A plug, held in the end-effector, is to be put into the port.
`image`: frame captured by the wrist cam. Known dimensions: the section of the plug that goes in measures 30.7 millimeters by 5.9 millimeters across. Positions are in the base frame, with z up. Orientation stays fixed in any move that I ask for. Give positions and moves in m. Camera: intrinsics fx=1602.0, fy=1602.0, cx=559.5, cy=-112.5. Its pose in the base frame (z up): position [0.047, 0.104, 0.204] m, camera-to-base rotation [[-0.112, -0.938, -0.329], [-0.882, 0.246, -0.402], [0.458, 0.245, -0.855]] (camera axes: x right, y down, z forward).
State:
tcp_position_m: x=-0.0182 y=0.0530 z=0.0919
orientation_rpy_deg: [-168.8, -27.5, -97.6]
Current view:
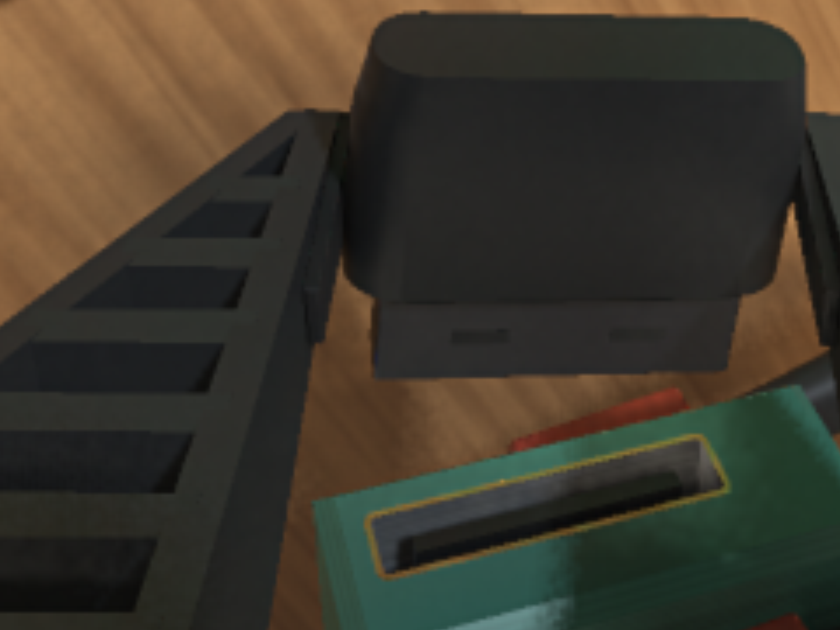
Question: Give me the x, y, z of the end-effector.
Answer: x=-0.0182 y=0.0530 z=0.0919
